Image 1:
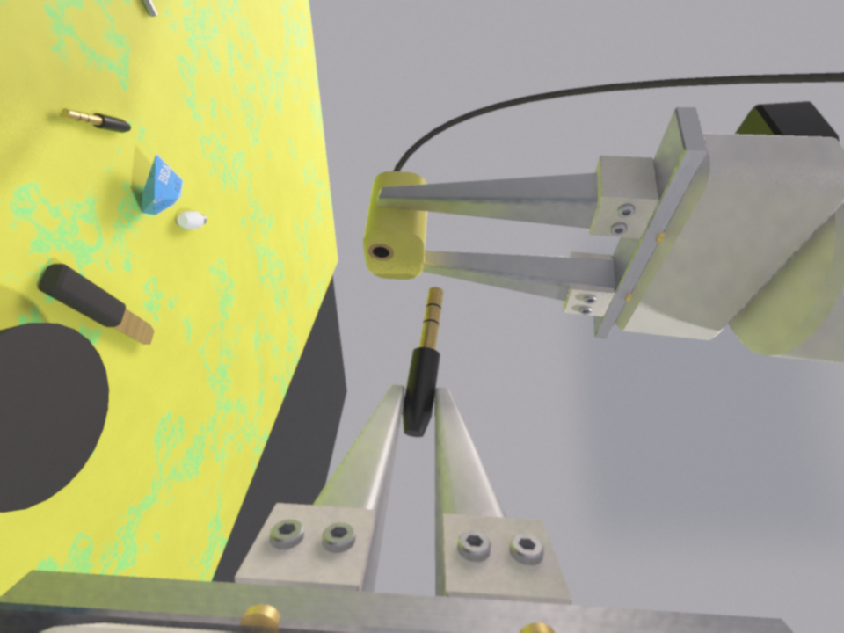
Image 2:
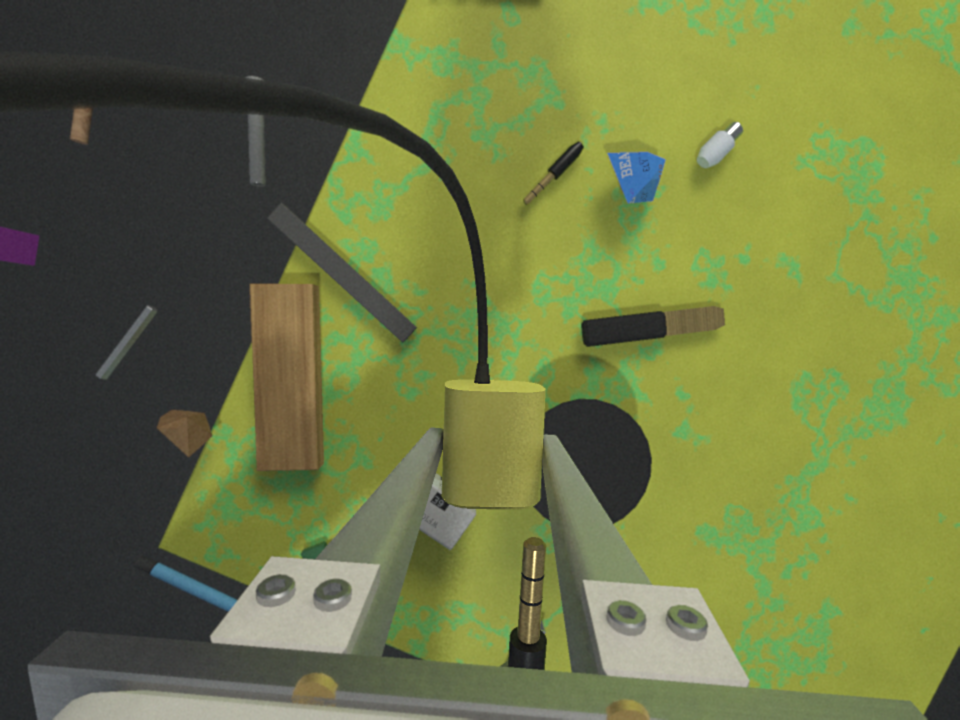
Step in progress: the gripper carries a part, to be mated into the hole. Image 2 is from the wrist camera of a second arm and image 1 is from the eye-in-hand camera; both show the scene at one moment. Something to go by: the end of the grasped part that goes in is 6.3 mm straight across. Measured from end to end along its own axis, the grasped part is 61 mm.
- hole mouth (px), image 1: [381, 252]
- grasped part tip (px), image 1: [436, 289]
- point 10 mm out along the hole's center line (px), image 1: [378, 272]
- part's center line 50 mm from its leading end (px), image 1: [418, 404]
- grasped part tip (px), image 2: [535, 541]
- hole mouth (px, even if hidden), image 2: [478, 489]
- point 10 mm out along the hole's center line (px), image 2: [476, 520]
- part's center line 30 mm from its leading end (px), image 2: [528, 638]
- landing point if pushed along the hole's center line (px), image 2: [536, 520]
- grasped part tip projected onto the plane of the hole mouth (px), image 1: [436, 278]

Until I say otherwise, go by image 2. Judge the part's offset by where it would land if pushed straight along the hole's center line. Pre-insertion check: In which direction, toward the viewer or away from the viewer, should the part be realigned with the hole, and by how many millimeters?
Away from the viewer, 20.6 mm

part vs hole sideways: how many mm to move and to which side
17.3 mm, left

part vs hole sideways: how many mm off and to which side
17.3 mm, right

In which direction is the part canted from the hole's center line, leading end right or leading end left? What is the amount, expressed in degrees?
right, 1°

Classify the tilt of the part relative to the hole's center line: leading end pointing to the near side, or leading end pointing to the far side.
near side

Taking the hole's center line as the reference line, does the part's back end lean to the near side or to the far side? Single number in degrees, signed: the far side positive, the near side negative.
5
